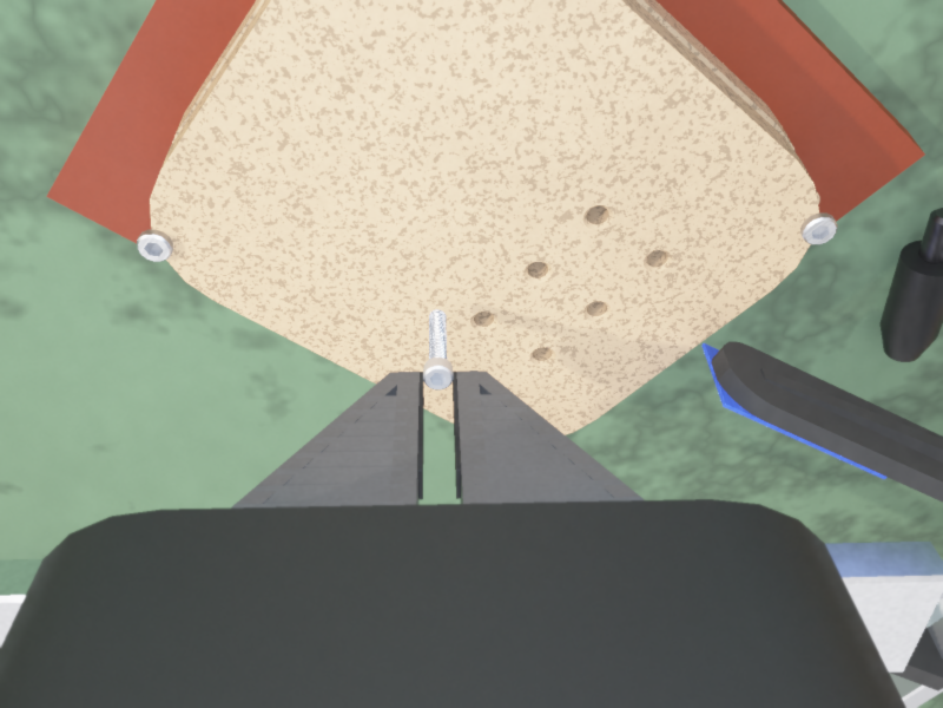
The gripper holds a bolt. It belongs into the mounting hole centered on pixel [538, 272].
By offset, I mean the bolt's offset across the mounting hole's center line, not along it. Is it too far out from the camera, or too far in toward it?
Too far out from the camera, 3.9 mm.

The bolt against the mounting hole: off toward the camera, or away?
away

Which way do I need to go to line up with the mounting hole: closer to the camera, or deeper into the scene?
Closer to the camera.

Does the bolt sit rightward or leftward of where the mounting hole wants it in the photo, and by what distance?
Leftward, 17.9 mm

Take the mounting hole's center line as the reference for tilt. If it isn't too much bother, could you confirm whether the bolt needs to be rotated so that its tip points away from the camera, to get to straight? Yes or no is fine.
No

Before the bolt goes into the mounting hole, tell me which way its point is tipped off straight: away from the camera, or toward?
Away
